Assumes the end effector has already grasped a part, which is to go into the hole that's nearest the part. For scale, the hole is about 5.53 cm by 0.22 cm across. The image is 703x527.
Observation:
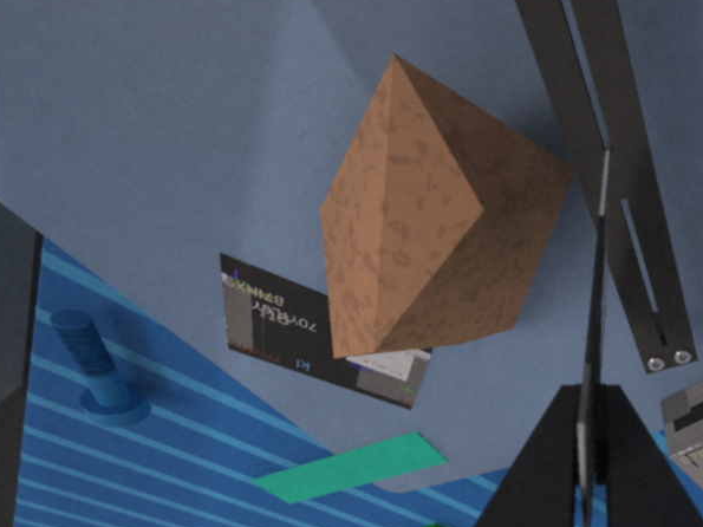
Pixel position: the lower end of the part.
(606, 242)
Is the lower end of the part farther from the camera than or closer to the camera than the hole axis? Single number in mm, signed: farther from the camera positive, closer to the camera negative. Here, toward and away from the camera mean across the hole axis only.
-19
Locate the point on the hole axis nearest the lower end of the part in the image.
(648, 292)
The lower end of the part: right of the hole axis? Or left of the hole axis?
Left
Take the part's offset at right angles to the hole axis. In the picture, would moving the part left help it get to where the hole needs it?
No
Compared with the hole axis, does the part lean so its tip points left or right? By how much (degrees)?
5° right
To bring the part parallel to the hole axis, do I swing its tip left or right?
Left
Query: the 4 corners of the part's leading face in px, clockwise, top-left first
(606, 145), (610, 145), (605, 311), (602, 311)
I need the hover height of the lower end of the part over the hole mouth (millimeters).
6
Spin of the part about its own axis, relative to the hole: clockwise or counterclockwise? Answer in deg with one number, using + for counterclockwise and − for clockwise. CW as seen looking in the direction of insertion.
-20
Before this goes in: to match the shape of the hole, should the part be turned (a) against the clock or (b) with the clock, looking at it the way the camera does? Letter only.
a
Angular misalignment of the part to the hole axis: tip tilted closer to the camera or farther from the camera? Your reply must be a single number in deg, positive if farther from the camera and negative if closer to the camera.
-6
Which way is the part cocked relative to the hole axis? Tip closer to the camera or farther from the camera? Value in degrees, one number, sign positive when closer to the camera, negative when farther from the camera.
6
